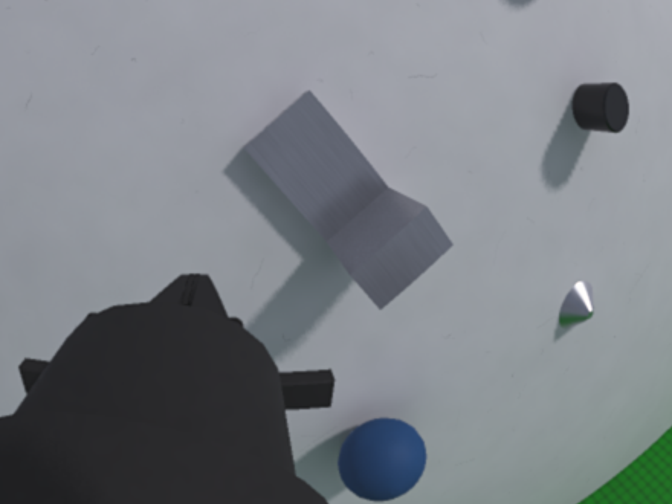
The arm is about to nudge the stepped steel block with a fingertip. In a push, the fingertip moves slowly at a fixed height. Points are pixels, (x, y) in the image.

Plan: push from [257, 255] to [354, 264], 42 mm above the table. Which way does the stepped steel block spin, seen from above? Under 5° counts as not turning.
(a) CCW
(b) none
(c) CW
a
